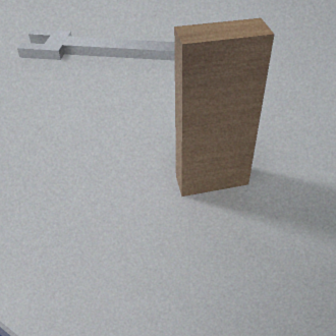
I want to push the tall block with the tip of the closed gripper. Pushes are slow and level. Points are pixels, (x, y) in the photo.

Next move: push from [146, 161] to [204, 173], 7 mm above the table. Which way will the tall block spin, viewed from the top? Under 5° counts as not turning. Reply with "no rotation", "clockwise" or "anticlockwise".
anticlockwise
